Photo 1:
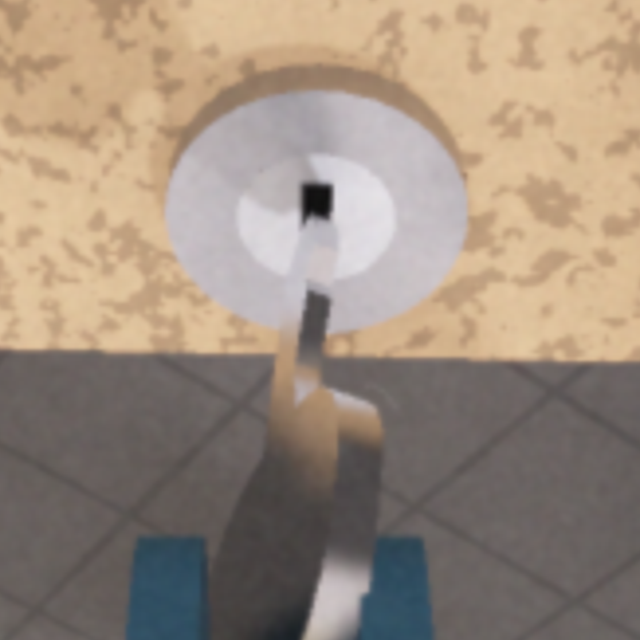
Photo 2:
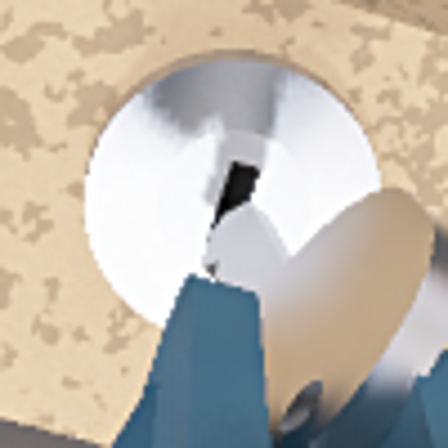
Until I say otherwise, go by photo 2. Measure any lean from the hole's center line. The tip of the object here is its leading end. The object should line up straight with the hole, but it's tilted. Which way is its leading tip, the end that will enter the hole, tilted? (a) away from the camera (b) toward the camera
a
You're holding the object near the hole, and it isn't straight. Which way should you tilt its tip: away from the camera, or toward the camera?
toward
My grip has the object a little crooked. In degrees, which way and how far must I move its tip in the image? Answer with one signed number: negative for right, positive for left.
-5°
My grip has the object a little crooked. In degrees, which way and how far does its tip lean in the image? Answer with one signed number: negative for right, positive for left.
5°
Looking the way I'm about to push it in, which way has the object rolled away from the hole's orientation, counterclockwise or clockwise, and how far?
Clockwise, 22°.
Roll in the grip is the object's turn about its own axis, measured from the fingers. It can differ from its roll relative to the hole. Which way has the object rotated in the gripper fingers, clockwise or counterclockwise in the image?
Clockwise
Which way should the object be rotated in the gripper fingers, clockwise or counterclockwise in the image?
Counterclockwise
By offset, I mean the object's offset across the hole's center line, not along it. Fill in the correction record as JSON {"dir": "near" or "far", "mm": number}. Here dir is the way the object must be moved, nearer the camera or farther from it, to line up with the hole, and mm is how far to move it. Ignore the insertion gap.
{"dir": "near", "mm": 1.2}
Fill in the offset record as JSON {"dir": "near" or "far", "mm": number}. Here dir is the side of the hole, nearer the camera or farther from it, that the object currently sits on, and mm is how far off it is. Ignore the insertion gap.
{"dir": "far", "mm": 1.2}
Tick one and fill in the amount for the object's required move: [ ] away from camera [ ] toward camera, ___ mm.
Toward camera, 1.2 mm
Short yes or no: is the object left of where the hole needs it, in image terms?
Yes
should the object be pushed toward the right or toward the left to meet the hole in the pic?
toward the right
